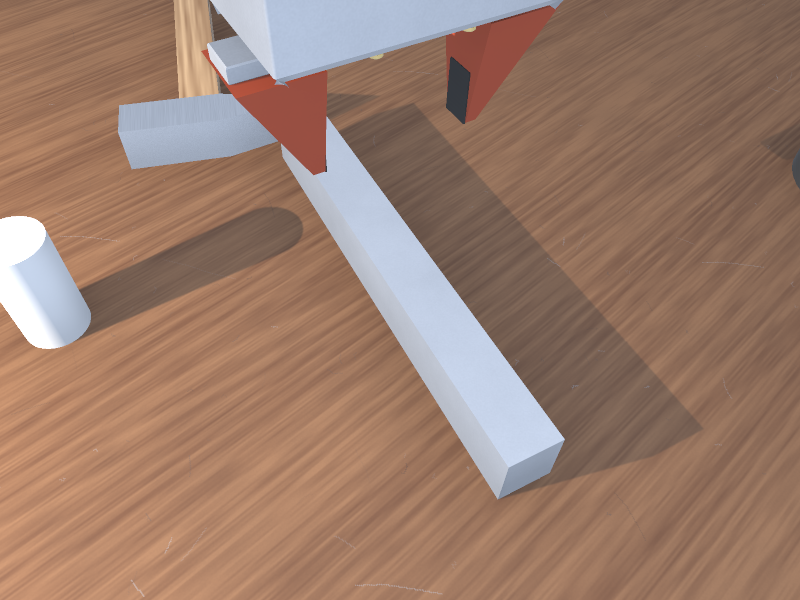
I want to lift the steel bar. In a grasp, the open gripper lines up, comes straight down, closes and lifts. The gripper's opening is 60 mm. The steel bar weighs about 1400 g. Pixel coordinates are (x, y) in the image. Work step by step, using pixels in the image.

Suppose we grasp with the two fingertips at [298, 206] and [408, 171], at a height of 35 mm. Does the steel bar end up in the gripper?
Way in: clear.
Between the pads: nothing. They close 6 mm short of it.
Answer: No.
